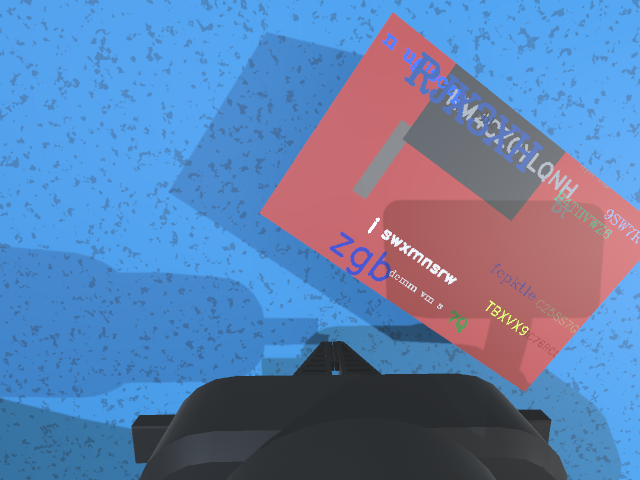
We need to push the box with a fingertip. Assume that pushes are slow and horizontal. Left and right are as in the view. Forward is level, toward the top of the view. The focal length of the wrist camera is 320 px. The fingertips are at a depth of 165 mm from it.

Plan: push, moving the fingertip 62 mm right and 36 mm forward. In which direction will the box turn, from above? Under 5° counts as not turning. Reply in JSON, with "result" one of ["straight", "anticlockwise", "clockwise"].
{"result": "anticlockwise"}

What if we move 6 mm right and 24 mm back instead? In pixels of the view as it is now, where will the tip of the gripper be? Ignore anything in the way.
[343, 388]

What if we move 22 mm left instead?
[289, 346]

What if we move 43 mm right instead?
[415, 345]

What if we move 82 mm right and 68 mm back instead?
[478, 457]
